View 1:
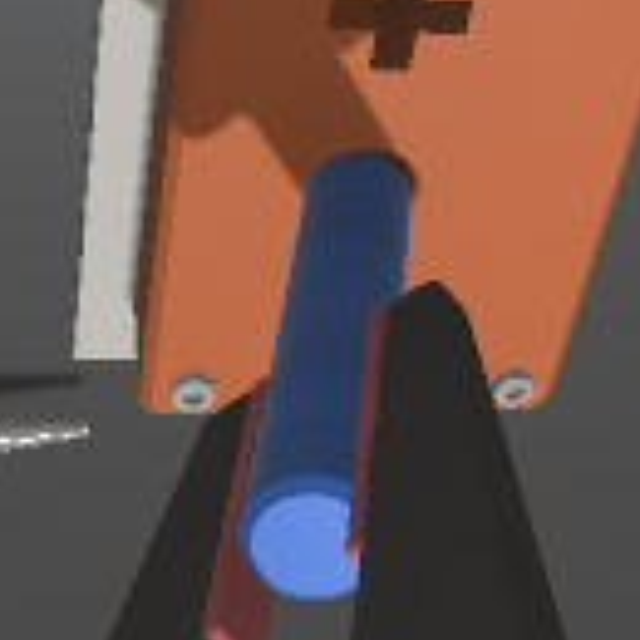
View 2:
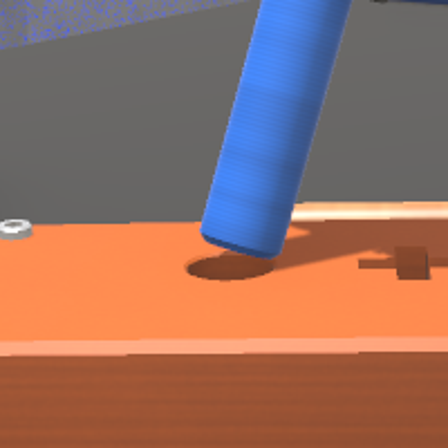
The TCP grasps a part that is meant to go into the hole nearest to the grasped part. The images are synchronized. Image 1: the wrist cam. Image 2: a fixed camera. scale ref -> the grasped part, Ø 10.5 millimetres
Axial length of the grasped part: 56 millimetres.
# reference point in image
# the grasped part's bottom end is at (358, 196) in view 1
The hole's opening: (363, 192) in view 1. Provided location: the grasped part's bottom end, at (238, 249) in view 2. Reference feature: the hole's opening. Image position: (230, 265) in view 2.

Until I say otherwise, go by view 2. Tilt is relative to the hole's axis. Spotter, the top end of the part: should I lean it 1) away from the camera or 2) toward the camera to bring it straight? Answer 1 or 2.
2
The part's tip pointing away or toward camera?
toward
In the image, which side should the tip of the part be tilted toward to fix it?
Right
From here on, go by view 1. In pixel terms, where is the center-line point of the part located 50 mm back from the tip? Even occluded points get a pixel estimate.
(319, 493)
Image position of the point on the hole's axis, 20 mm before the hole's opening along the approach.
(393, 341)
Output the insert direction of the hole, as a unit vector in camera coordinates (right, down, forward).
[-0.18, -0.65, 0.74]
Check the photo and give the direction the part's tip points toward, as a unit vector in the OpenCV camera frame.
[0.00, -0.38, 0.92]
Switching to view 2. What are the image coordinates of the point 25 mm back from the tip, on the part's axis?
(294, 45)
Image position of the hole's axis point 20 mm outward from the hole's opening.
(226, 102)
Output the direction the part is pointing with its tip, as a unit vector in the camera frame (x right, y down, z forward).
[-0.26, 0.93, 0.27]
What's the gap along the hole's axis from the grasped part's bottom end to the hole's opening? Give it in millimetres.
2 mm
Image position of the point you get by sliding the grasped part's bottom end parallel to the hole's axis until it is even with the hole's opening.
(238, 263)
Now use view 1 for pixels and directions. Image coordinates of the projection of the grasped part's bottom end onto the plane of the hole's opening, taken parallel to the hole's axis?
(356, 184)
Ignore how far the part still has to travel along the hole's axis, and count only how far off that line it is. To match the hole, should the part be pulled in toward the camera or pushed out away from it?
Pushed out
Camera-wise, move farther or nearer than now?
Farther
